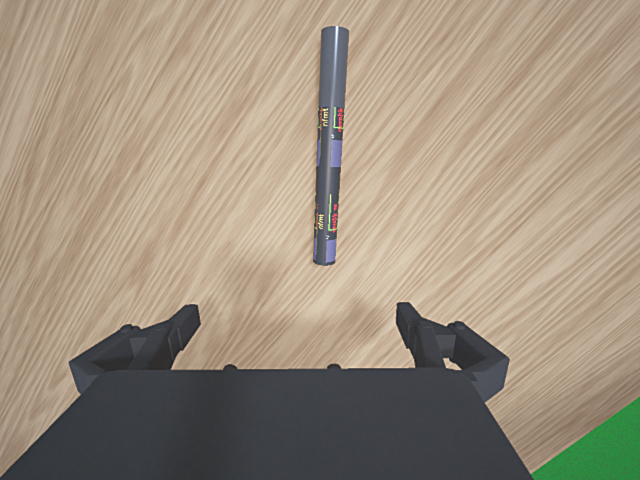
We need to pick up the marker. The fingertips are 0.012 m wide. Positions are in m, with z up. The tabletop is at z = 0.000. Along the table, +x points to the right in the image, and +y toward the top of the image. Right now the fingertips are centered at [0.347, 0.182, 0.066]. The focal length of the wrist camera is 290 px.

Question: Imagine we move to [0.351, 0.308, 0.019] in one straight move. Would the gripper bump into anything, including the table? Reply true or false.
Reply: false

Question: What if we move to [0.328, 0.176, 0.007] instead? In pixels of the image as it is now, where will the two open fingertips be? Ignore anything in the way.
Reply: [206, 277] and [349, 276]

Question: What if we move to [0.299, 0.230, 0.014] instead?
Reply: [148, 207] and [307, 205]
